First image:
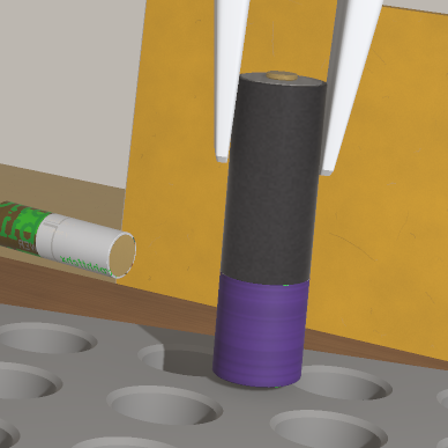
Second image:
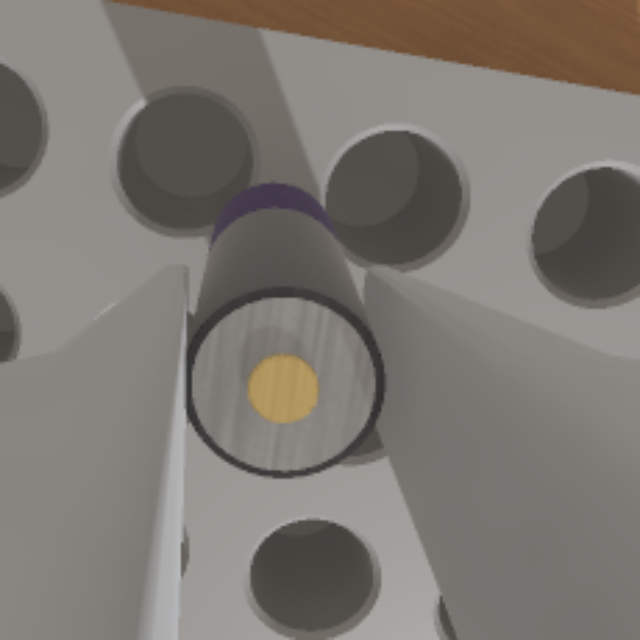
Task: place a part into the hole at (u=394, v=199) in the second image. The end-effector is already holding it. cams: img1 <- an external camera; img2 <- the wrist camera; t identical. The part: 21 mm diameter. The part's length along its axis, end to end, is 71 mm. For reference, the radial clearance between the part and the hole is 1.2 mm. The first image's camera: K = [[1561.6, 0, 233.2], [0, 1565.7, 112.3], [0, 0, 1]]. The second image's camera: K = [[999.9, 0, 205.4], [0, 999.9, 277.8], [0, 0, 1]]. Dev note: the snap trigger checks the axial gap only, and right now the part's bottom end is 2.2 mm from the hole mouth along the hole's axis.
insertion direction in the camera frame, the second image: [0.01, -0.23, 0.97]
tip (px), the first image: (256, 373)
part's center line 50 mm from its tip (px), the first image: (274, 164)
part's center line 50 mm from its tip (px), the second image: (279, 329)

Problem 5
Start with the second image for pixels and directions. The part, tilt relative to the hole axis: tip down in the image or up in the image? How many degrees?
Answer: up, 1°
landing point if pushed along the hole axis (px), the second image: (272, 240)
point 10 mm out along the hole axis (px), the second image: (405, 209)
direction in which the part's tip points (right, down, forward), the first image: [-0.08, 0.99, 0.15]

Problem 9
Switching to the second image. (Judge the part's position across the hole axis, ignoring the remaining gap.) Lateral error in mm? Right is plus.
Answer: -21 mm
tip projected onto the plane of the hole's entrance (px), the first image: (255, 382)
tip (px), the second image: (273, 243)
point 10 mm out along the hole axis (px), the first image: (344, 342)

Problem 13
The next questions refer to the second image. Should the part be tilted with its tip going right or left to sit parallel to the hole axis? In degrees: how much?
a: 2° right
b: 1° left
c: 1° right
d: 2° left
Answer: d

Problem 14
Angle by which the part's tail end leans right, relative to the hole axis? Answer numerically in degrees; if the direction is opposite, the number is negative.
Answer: -2

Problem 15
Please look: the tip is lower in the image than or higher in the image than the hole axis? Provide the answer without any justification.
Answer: lower
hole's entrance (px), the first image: (339, 382)

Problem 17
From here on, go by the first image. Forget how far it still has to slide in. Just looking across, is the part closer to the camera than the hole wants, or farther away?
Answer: closer

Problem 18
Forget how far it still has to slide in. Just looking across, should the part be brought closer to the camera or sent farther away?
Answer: farther away

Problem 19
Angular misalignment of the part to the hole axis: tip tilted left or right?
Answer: right
